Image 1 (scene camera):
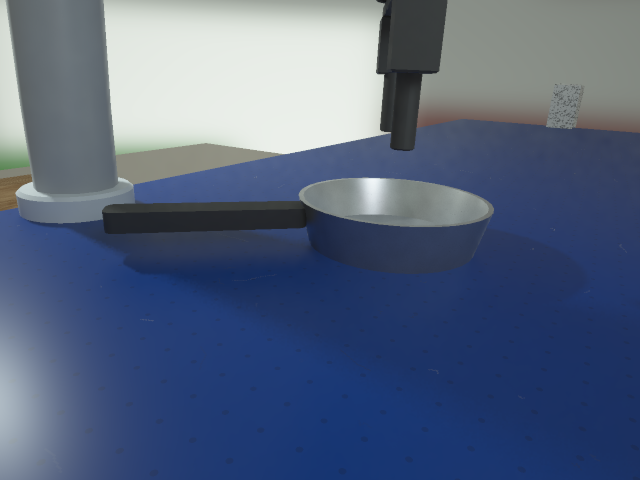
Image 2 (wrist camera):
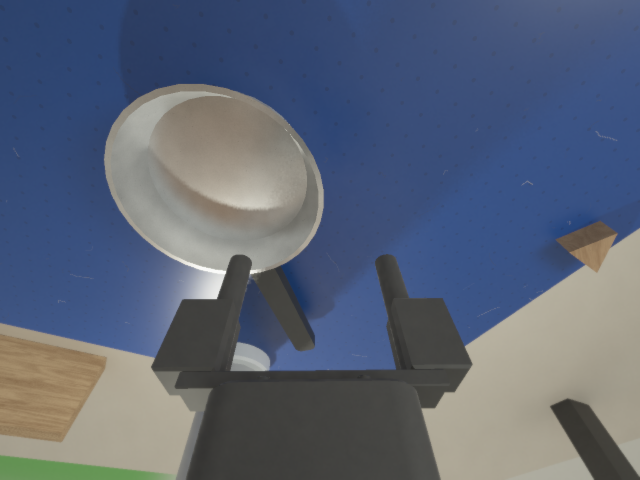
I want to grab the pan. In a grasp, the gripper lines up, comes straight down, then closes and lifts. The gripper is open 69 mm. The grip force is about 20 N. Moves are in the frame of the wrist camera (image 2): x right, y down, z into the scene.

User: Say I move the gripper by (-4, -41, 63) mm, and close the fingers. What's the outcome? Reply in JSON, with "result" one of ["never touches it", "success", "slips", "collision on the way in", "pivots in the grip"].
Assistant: {"result": "pivots in the grip"}
